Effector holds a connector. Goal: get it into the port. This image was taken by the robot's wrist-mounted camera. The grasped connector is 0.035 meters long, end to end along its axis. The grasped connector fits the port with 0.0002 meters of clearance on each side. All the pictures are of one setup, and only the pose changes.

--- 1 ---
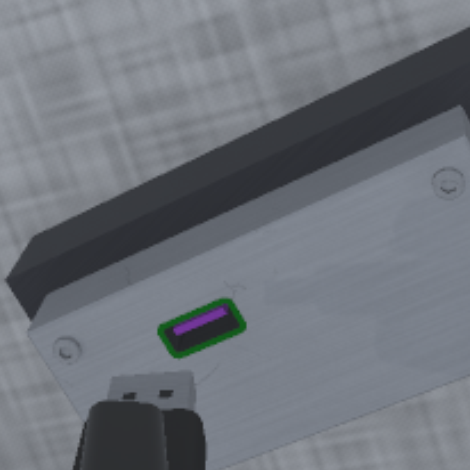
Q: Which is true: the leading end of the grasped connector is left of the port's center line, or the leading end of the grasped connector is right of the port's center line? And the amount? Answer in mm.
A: left, 4.3 mm

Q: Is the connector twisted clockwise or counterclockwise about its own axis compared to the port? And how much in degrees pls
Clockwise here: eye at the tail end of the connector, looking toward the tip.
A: clockwise, 21°

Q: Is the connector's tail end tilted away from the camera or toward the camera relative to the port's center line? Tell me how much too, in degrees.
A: away, 1°

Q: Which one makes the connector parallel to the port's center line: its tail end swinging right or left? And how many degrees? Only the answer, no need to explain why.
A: left, 5°

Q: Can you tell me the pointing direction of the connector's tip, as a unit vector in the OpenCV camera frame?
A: [0.13, -0.37, 0.92]

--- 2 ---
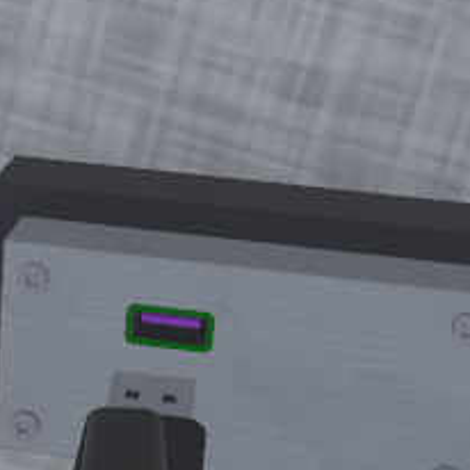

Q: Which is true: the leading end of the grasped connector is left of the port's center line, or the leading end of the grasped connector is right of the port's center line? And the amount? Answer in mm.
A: right, 0.1 mm

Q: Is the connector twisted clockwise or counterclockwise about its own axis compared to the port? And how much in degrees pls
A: 0°

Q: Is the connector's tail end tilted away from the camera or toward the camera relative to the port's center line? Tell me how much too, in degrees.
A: away, 10°

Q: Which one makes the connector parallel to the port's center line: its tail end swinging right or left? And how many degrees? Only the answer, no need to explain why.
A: left, 3°

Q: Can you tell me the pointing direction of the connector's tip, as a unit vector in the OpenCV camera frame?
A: [0.13, -0.37, 0.92]

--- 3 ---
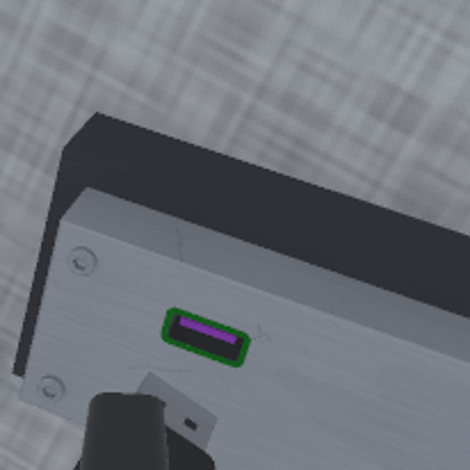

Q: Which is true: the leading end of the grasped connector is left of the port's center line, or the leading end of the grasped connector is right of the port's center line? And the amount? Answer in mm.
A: right, 0.3 mm

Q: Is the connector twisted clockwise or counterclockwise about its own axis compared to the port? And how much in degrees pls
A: clockwise, 16°

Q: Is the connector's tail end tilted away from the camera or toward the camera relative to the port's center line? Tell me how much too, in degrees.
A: toward, 2°

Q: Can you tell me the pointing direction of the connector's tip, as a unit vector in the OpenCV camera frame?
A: [0.28, -0.28, 0.92]

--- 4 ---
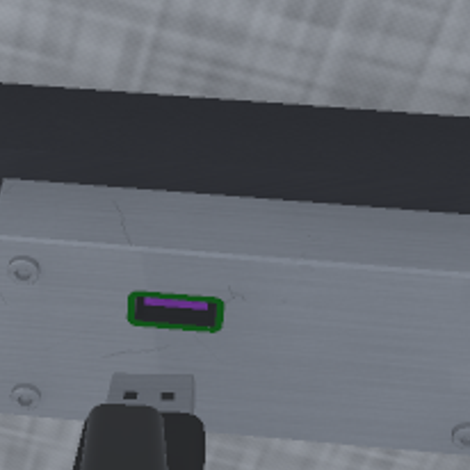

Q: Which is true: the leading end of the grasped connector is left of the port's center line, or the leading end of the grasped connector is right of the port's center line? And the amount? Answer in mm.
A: left, 2.2 mm

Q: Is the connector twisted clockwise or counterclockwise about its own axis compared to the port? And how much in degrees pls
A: counterclockwise, 7°

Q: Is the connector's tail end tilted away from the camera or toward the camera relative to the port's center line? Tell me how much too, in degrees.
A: toward, 10°

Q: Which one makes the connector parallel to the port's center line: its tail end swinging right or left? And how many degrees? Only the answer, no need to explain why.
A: right, 2°

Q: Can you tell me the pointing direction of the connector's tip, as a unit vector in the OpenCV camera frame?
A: [0.13, -0.37, 0.92]

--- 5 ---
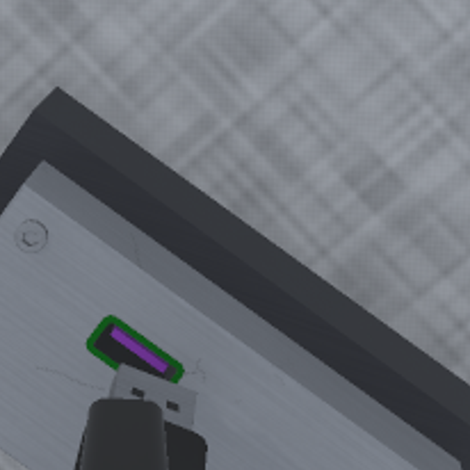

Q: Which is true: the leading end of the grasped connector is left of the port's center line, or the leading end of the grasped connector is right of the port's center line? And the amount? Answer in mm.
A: right, 4.0 mm

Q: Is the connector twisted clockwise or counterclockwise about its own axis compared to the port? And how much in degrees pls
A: counterclockwise, 14°

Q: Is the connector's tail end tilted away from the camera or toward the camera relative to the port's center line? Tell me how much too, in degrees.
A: away, 9°

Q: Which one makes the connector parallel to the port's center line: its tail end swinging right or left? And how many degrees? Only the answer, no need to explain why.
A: left, 4°

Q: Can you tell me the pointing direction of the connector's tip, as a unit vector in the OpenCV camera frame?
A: [0.13, -0.37, 0.92]

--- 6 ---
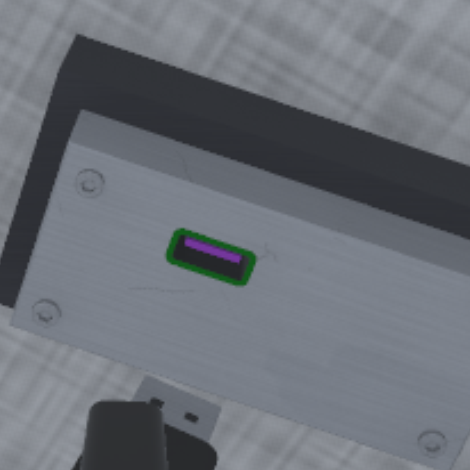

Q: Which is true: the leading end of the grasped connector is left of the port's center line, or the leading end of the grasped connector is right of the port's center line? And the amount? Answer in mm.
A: left, 1.9 mm

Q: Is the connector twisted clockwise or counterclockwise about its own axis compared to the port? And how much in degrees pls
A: counterclockwise, 2°

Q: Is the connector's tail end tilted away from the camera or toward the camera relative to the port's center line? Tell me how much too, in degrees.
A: toward, 3°

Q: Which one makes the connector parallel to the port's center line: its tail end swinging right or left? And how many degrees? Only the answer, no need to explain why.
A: right, 10°

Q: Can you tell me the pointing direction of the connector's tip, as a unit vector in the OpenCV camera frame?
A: [0.30, -0.29, 0.91]

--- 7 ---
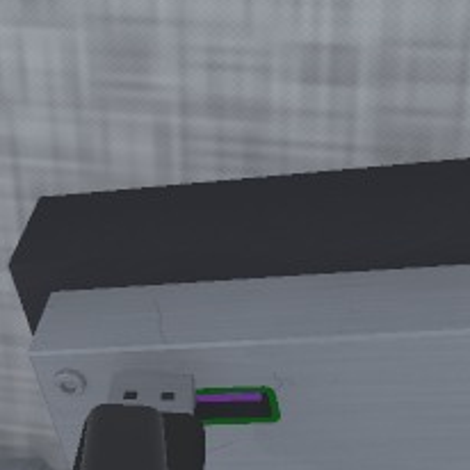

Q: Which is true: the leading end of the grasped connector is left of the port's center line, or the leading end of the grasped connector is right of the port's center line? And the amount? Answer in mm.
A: left, 11.3 mm

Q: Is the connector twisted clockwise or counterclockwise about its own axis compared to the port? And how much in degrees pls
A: clockwise, 9°

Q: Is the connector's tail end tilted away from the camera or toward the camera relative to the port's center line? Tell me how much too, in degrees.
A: toward, 10°

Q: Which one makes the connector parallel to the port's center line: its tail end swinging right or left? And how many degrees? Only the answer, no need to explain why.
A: left, 3°

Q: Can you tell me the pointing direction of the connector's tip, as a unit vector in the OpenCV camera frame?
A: [0.13, -0.37, 0.92]

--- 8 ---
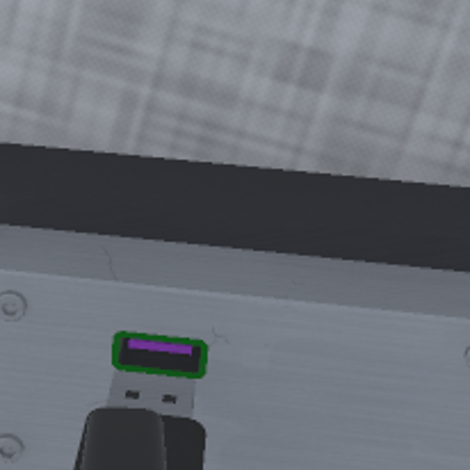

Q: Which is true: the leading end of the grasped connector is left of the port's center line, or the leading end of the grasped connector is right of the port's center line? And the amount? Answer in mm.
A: 0.0 mm

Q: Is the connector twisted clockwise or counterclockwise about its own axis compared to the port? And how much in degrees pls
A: 0°

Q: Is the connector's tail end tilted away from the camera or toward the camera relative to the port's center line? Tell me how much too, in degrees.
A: 0°

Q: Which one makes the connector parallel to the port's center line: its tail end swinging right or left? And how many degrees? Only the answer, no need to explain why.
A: 0°

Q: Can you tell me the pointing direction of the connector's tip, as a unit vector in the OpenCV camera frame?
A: [0.13, -0.37, 0.92]
